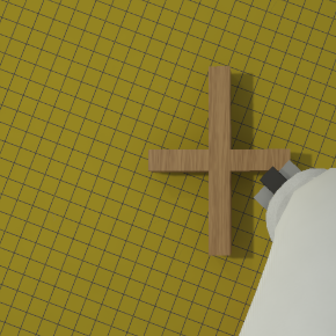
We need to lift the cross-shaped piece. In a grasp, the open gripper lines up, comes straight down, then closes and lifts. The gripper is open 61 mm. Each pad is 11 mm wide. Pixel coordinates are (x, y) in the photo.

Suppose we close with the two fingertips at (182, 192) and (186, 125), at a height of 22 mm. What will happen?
It's held firmly, and lifts cleanly.
